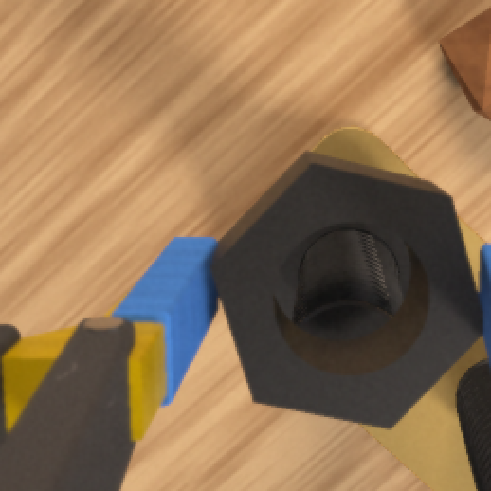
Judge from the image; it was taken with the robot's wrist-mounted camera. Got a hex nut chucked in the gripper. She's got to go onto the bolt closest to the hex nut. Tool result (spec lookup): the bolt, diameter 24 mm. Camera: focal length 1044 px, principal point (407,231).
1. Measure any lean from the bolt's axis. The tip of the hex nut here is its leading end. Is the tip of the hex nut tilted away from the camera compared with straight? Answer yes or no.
yes
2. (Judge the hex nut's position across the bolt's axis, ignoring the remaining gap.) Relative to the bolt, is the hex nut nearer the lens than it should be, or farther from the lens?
Nearer
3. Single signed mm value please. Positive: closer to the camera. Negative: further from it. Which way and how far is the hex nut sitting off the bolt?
18.9
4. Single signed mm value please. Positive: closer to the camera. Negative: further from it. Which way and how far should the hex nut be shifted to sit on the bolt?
-18.9
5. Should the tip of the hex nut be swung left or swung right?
It should be swung right.
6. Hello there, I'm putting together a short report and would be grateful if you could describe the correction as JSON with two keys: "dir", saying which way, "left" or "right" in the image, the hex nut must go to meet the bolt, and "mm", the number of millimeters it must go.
{"dir": "right", "mm": 1.5}
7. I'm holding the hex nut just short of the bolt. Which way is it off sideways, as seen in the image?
Left.
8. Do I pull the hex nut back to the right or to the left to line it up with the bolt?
right
